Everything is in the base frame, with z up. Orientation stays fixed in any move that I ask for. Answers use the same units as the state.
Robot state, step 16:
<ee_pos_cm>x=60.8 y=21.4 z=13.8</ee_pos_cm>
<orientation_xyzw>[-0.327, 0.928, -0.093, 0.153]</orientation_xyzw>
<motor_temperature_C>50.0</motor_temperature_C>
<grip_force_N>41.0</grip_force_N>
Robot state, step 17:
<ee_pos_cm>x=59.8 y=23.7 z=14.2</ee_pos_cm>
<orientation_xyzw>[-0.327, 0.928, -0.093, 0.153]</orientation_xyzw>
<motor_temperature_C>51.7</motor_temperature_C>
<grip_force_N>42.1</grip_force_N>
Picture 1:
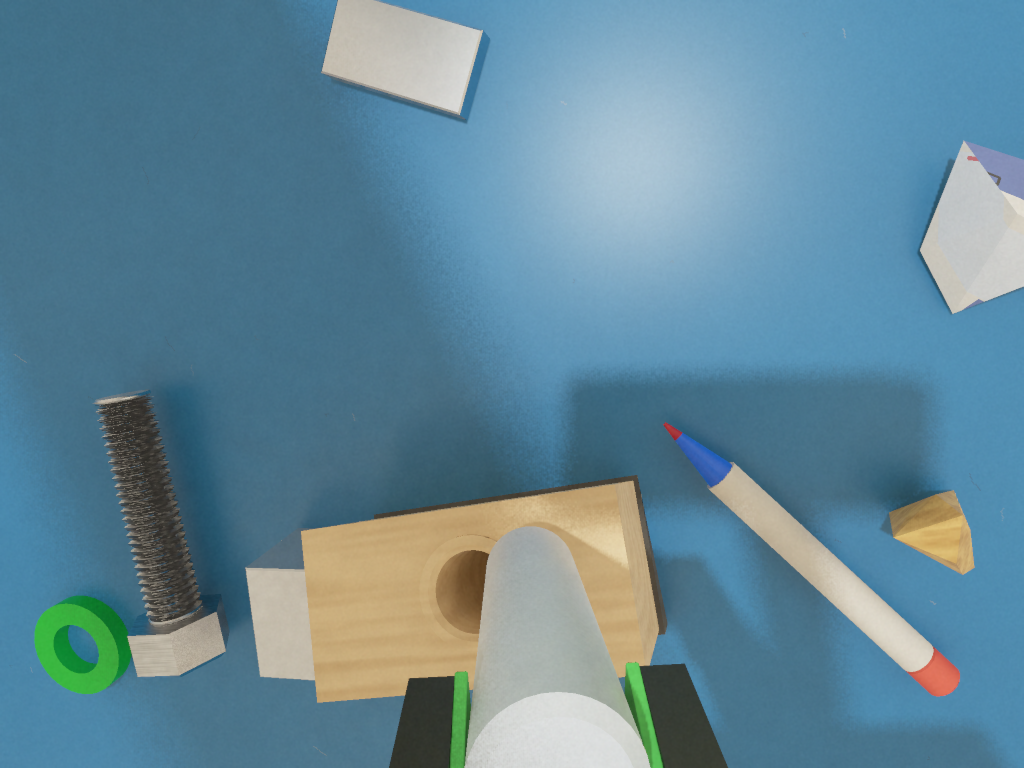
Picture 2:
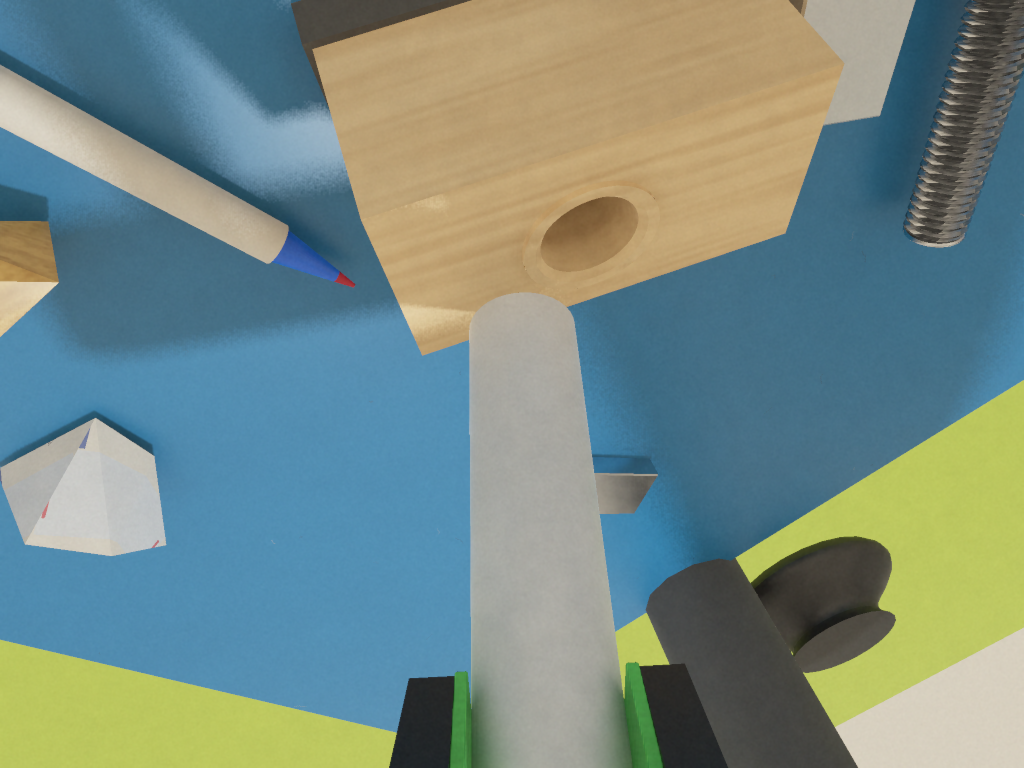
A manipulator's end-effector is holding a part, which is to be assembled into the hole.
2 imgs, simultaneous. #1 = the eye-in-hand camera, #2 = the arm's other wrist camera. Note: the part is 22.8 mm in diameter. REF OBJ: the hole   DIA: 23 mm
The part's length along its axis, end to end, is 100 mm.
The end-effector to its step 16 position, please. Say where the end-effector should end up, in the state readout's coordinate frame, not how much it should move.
x=60.8 y=21.4 z=13.8
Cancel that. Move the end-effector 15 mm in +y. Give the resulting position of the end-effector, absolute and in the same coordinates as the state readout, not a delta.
x=59.8 y=25.2 z=14.2
